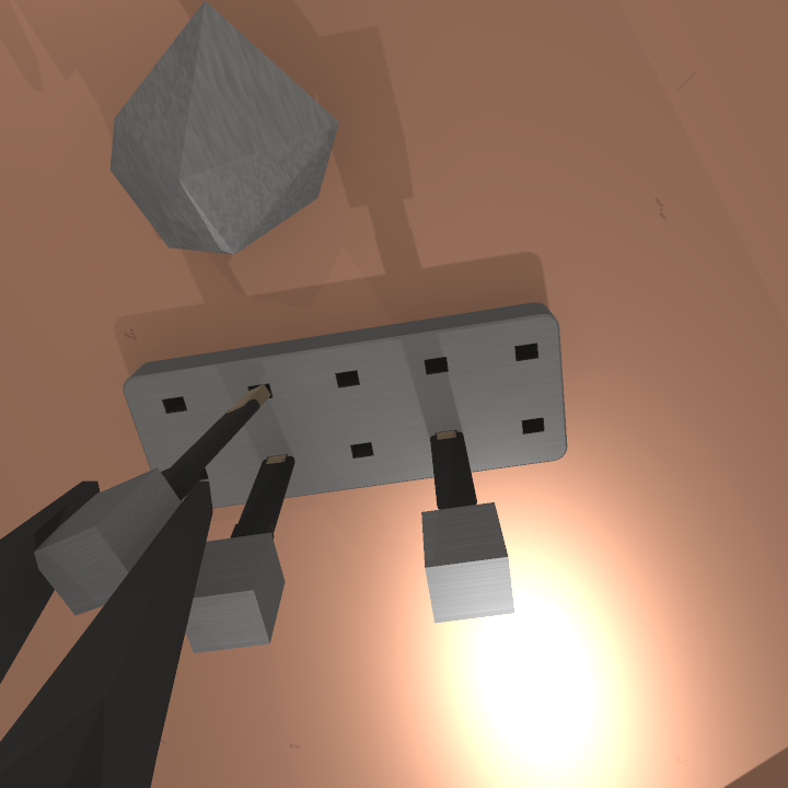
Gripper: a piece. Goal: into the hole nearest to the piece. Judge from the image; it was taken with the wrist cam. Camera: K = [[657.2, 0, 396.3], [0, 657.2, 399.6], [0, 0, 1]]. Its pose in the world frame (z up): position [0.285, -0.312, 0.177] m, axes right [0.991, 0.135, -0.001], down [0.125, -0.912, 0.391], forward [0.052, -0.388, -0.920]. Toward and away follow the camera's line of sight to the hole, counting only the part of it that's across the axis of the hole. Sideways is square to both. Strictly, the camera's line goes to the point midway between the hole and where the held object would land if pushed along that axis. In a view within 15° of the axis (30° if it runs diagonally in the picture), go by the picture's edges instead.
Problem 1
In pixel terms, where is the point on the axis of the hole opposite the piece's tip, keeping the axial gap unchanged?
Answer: (257, 397)
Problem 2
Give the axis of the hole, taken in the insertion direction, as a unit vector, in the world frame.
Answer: [0.00, 0.00, -1.00]
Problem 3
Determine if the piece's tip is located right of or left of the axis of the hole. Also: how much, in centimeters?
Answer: 0.00 cm
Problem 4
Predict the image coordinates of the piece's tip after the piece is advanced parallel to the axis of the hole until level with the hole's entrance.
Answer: (262, 387)
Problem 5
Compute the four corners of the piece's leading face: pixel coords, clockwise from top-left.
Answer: (248, 390), (264, 383), (271, 394), (255, 402)
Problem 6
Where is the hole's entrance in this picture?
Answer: (260, 392)
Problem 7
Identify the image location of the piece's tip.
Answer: (260, 392)
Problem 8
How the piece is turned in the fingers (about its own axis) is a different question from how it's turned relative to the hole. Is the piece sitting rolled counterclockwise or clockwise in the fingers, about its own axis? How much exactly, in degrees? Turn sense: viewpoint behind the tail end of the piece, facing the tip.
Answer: 28° counterclockwise
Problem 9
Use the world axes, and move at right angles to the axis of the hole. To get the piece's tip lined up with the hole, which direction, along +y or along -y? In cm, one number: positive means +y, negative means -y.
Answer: -0.14
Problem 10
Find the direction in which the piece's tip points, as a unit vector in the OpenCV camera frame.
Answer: [0.19, -0.40, 0.90]
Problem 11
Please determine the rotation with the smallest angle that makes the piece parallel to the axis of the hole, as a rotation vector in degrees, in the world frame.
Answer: [-2, 11, 0]
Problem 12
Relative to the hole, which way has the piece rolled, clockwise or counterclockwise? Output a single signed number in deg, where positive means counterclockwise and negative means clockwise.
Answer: +19
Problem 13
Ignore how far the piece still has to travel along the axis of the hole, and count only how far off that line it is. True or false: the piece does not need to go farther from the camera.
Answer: False
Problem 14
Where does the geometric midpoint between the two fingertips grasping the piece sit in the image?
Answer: (151, 492)
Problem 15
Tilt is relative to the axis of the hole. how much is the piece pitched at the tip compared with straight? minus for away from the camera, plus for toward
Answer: +6°
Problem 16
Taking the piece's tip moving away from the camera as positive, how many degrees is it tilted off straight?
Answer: -6°
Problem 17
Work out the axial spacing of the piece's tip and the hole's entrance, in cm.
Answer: 0.36
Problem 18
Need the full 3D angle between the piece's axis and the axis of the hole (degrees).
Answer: 11
